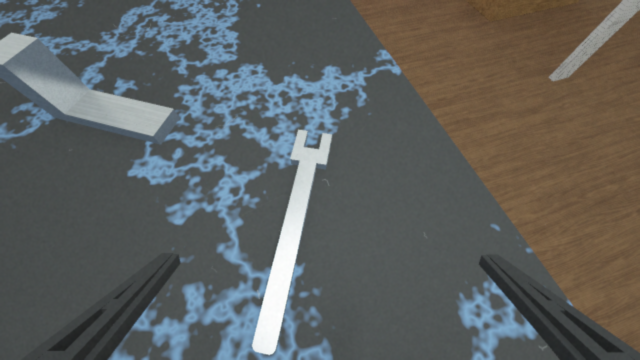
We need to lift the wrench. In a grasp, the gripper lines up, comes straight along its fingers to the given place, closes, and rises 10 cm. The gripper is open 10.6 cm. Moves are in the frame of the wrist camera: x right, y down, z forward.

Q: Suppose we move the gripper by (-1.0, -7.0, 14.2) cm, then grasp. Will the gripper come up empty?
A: Yes

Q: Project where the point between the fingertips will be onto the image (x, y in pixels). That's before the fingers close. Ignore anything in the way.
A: (312, 134)

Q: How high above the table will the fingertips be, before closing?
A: 0.9 cm

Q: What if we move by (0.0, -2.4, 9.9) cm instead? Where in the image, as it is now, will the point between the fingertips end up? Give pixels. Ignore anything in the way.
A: (324, 184)

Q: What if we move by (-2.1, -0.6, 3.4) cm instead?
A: (285, 225)

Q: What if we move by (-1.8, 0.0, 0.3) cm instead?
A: (281, 255)

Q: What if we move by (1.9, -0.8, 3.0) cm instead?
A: (367, 221)

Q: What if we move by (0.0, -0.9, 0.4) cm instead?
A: (329, 231)

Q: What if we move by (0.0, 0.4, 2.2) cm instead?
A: (327, 251)

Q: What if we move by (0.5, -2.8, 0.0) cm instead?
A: (343, 180)

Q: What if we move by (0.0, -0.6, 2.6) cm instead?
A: (327, 228)
